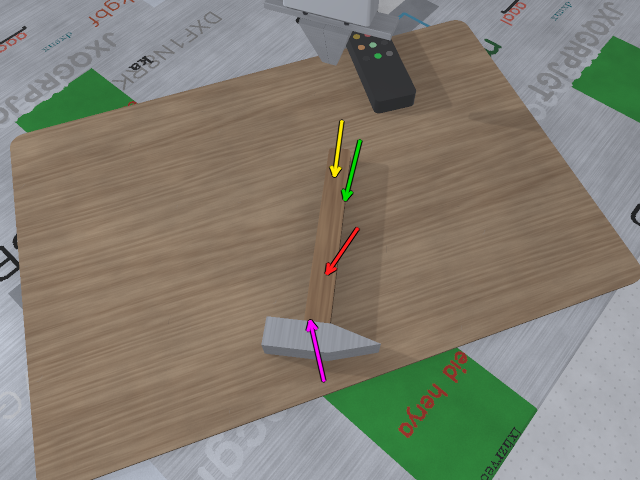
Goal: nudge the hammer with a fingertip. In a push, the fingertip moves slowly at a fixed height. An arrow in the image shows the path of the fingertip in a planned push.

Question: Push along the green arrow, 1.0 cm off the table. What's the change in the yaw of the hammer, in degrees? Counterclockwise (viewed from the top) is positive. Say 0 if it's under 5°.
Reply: 0

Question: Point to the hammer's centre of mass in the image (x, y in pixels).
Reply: [313, 326]
